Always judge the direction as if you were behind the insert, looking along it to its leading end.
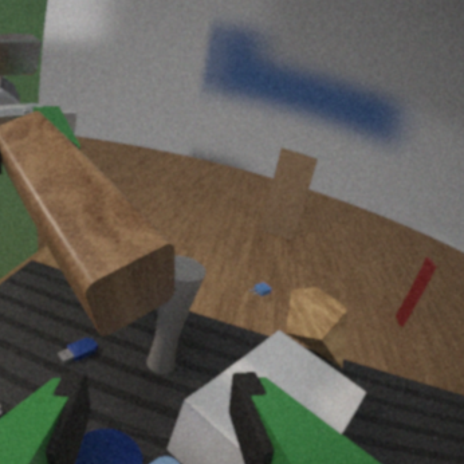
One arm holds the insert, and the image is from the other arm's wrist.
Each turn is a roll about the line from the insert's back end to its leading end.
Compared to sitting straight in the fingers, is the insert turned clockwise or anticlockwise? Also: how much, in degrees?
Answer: 20° clockwise
